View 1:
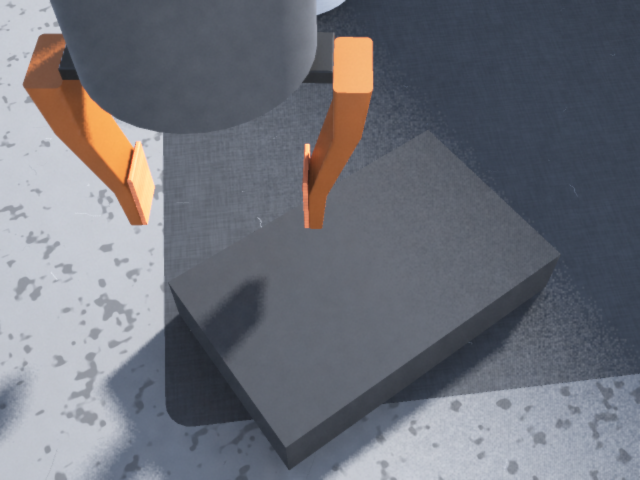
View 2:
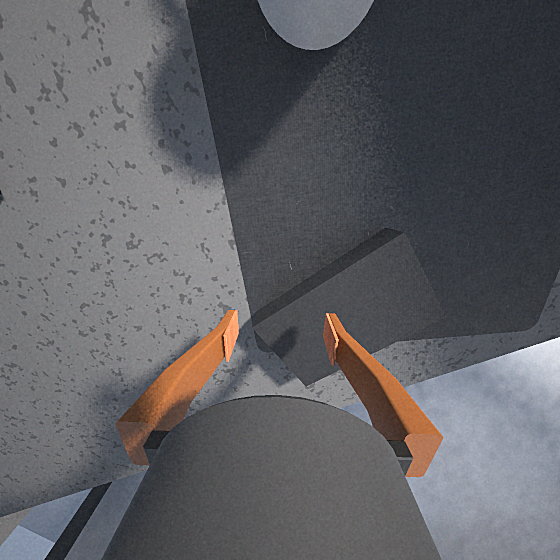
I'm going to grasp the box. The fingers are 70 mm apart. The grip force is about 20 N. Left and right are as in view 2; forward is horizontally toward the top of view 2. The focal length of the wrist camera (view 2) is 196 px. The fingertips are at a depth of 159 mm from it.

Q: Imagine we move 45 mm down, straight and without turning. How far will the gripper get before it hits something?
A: About 28 mm
